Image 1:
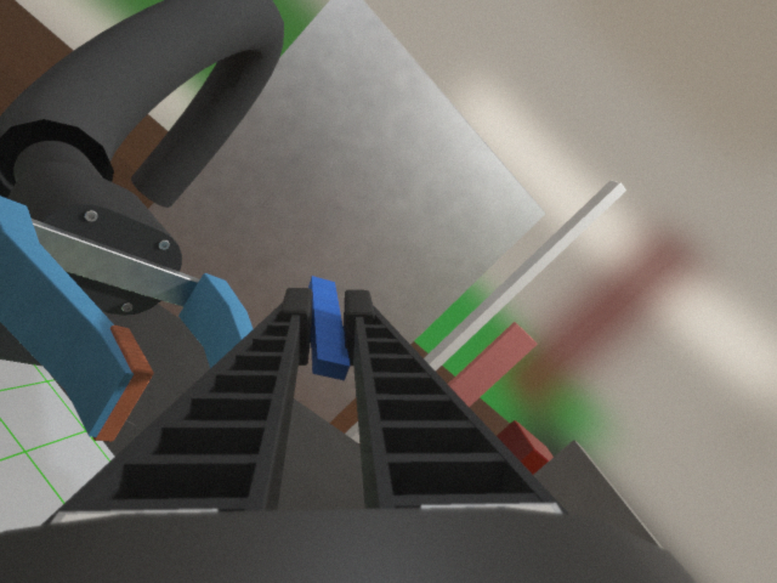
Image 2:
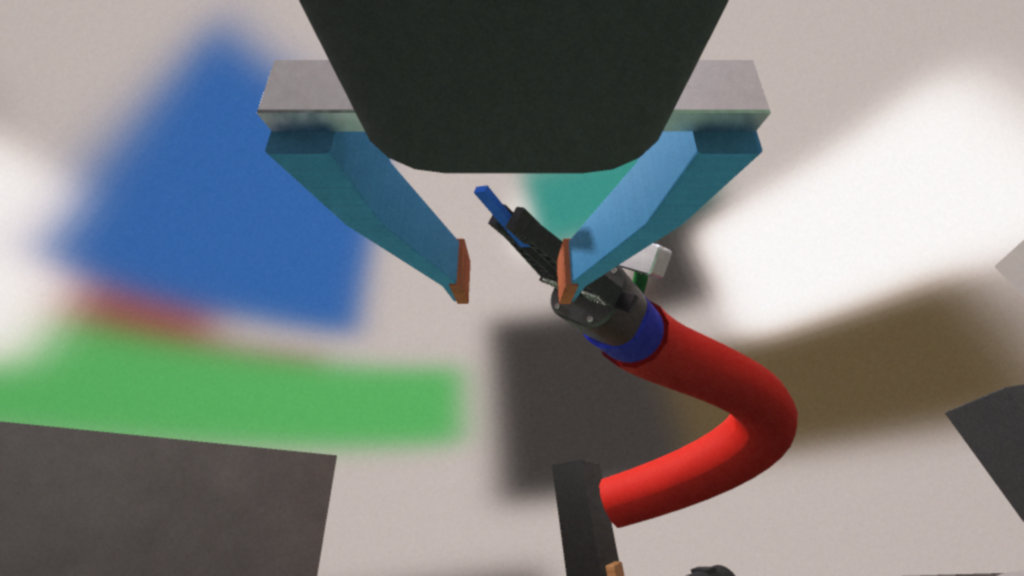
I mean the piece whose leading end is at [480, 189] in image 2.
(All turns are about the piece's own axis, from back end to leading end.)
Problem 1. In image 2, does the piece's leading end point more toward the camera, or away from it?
toward

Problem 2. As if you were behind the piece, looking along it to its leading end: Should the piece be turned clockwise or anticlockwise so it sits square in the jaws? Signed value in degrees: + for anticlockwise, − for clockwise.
16
